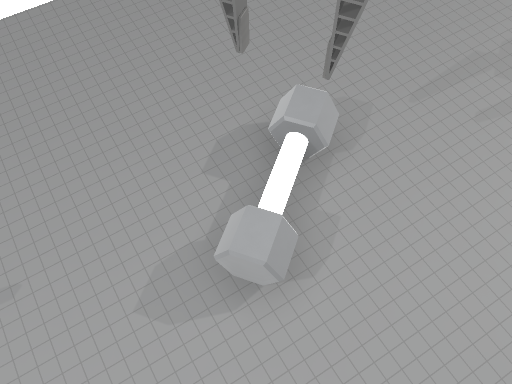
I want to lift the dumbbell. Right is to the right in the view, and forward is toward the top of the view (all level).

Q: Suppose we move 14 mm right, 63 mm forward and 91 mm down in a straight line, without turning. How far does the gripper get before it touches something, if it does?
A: All the way
